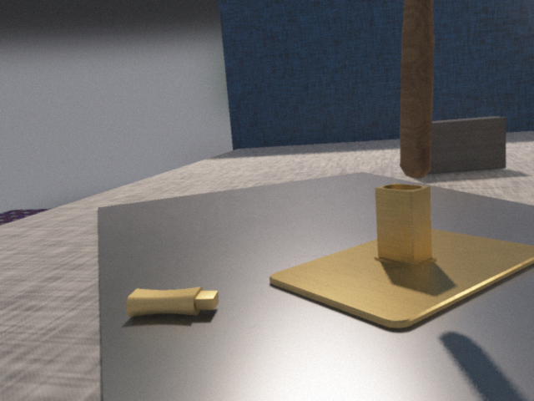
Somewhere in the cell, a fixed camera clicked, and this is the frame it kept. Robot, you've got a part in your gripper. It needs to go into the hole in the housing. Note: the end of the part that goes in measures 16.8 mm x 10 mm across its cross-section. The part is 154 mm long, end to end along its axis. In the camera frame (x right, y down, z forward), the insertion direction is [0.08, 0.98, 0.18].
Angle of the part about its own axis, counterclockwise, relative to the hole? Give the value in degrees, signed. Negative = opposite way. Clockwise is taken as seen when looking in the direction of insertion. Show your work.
Across its leading end, its midline runs from (408, 176) to (421, 175)
Matched to the hole, that would run from (410, 177) to (419, 175)
So it's rolled about 26° clockwise
=> -26

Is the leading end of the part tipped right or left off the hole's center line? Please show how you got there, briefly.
Leading end at (414, 176)
50 mm back along its center line: (417, 58)
If it were straight, that would be at (411, 58)
The difference has a component of 5.7 px right
At about 2.5 px/mm, that's 5.7 / 2.5 = 2.3 mm
Its rear end leans asin(2.3 / 50) = 3° that way, so its leading end points left
=> Left
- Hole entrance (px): (402, 187)
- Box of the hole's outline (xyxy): [383, 184, 421, 190]
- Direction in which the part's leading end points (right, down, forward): [0.05, 0.97, 0.23]
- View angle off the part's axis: 79 degrees
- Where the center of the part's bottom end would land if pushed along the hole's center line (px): (415, 197)
